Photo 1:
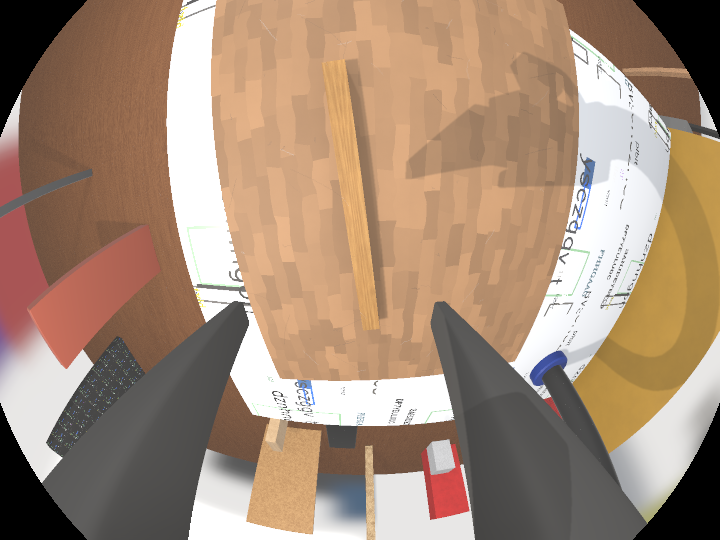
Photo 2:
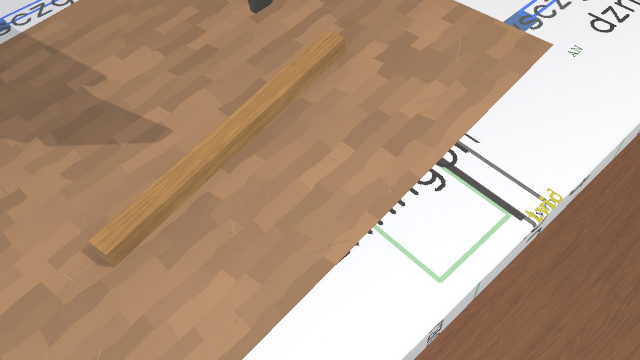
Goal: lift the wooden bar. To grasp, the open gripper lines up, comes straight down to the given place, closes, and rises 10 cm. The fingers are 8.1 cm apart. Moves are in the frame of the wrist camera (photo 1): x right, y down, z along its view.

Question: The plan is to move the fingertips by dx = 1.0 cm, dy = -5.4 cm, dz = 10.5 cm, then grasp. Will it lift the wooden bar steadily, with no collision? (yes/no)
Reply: no
